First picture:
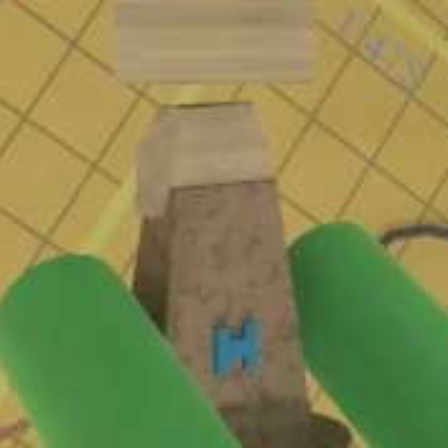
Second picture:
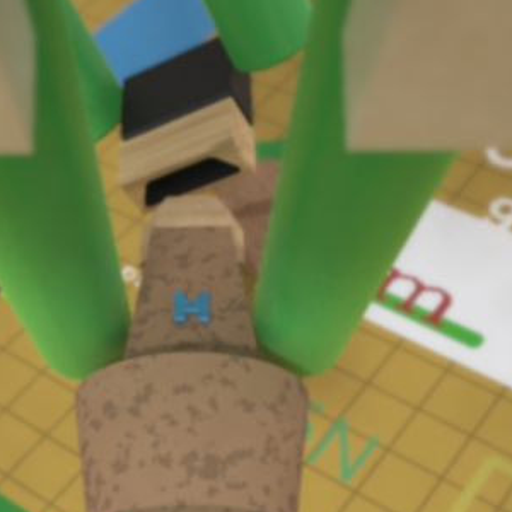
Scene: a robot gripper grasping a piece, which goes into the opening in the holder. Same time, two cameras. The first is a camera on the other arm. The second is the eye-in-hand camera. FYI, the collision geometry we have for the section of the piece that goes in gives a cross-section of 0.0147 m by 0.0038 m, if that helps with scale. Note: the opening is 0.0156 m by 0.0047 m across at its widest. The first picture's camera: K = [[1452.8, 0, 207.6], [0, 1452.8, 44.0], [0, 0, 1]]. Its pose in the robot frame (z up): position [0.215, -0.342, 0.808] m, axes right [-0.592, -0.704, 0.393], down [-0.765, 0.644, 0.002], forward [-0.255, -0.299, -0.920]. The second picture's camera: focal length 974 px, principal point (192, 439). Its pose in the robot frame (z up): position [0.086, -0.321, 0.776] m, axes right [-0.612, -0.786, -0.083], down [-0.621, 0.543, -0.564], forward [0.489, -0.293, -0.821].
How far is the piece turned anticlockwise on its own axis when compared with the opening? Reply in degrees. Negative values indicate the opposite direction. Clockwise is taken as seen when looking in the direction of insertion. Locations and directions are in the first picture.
-28.0
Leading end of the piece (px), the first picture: (212, 104)
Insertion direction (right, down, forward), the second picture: [0.00, -0.87, 0.50]
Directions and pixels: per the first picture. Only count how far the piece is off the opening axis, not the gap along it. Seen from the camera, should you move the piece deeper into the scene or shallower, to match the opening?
Shallower
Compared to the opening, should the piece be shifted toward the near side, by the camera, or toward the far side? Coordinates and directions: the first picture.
Toward the near side, 2.1 mm.
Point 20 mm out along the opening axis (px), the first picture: (214, 289)
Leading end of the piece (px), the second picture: (191, 203)
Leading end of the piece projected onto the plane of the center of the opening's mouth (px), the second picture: (191, 189)
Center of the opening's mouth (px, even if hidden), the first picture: (214, 80)
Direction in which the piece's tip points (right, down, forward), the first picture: [0.00, -1.00, -0.09]
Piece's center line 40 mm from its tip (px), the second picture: (191, 445)
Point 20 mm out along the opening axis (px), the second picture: (185, 290)
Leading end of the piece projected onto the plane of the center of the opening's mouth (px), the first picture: (212, 77)
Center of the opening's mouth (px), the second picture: (186, 179)
